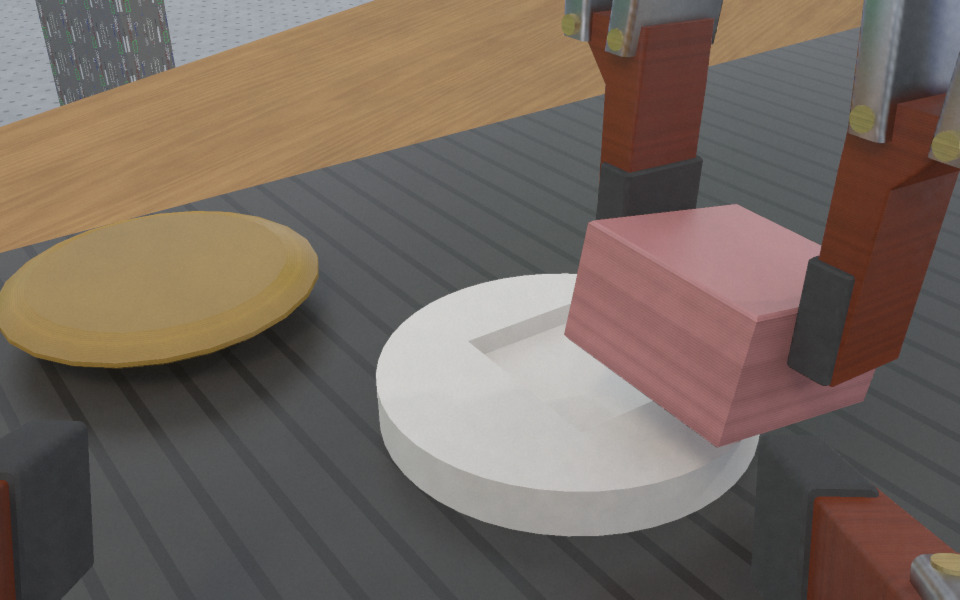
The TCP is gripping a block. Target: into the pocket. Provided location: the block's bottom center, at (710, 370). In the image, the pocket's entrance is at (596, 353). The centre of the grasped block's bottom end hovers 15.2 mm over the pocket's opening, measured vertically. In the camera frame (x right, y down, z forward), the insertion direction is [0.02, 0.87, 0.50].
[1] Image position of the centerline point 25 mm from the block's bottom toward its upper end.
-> (741, 267)
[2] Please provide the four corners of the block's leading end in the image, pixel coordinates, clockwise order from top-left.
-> (567, 338), (706, 310), (857, 402), (716, 447)
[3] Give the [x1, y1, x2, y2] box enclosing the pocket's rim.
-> [467, 289, 731, 432]
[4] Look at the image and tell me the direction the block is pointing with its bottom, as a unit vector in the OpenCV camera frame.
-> [-0.16, 0.89, 0.42]
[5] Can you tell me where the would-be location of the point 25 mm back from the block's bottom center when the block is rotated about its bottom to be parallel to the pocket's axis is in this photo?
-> (722, 270)
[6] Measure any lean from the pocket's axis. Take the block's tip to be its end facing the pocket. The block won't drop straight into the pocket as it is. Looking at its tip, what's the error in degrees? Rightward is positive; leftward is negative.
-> -9°
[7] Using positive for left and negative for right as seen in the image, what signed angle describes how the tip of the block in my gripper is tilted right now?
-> 9°
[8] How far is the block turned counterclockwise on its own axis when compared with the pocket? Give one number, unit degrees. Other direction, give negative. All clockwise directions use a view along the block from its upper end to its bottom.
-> +1
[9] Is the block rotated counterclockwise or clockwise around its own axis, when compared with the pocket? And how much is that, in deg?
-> Counterclockwise, 1°
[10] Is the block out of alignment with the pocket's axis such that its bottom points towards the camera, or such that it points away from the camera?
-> Towards
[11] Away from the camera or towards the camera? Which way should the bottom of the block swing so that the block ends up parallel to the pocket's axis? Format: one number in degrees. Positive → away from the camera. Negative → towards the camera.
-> +6
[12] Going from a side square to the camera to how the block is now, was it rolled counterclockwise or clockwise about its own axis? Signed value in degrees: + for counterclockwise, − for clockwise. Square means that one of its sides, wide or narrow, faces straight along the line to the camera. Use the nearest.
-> -36
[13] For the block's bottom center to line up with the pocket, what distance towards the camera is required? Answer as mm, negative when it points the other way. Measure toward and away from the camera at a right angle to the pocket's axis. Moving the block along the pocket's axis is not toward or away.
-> -26.6
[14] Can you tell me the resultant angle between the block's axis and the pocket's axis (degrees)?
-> 11°
